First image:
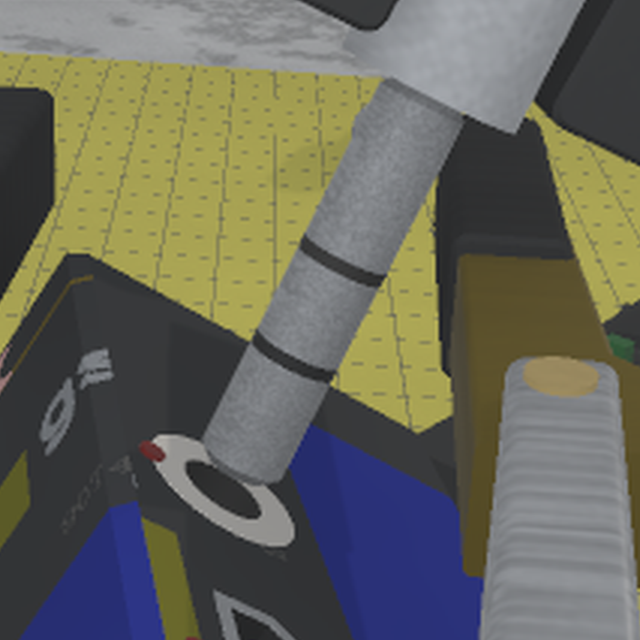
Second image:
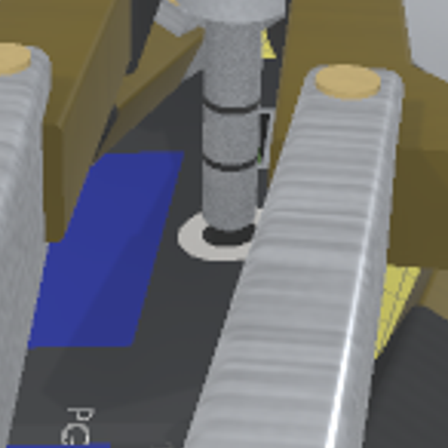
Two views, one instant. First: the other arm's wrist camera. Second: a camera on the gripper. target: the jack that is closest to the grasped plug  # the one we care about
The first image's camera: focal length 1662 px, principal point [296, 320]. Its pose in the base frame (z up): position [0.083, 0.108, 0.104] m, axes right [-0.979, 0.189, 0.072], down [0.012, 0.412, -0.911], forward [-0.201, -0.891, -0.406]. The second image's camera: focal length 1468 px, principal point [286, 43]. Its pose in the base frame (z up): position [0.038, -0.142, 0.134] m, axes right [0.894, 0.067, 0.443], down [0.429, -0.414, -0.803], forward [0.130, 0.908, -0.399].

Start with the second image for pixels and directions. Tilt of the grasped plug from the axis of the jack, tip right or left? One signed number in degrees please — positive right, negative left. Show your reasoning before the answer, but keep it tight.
Tip at [228, 219]
20 mm back along its center line: [232, 73]
If it were straight, that would be at [213, 66]
The difference has a component of 18.3 px right
At about 8.99 px/mm, that's 18.3 / 8.99 = 2.0 mm
Its back end leans asin(2.0 / 20) = 6° that way, so its tip points left
Answer: -6

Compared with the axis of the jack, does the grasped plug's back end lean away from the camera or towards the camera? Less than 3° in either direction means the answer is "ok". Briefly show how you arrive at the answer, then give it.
If it were straight, the grasped plug would be seen about 59° from end-on
It's seen about 54° from end-on
Its back end leans 59 - 54 = 5° towards the camera, so its tip points away from the camera
Answer: towards
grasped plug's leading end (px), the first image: [236, 469]
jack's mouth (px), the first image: [222, 489]
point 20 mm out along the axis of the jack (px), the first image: [381, 264]
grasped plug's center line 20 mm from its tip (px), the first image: [362, 220]
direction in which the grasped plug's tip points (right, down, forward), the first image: [-0.44, 0.87, 0.22]
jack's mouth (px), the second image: [230, 232]
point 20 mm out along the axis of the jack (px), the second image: [215, 80]
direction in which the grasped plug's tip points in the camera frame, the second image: [-0.04, 0.87, 0.49]
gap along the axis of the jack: 1.8 mm
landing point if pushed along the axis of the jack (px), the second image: [230, 233]
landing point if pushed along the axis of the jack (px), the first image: [222, 488]
